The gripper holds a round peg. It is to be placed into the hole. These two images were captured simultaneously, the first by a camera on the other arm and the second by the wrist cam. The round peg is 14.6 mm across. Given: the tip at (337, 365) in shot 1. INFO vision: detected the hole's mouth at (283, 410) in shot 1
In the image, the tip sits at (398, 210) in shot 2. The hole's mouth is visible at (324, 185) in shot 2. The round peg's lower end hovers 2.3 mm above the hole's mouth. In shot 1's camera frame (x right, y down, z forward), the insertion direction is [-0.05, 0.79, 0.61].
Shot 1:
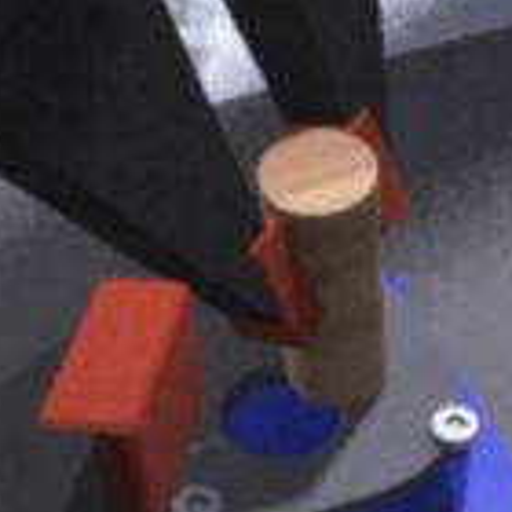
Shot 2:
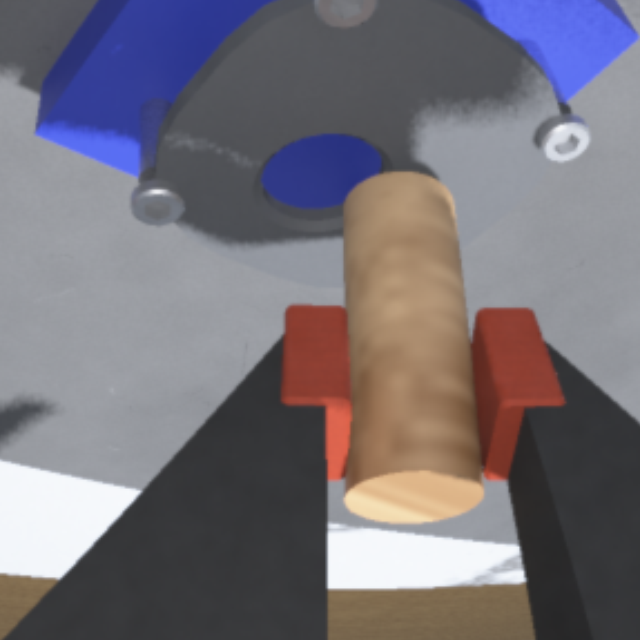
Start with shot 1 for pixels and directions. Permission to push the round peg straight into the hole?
No. Swing the round peg's tail end 4° to the right and 7° away from the viewer, pivoting on its tip. Move the round peg 7.8 mm to the left and 6.4 mm toward the viewer. Then slide it straight in.
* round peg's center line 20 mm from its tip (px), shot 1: (328, 275)
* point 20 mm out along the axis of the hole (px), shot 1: (279, 310)
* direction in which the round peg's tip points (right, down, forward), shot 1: [0.01, 0.71, 0.70]
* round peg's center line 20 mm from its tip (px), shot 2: (407, 339)
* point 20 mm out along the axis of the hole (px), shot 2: (347, 313)
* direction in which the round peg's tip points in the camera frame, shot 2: [0.05, -0.75, 0.65]
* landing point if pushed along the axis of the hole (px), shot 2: (395, 197)
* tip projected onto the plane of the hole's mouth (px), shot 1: (337, 376)
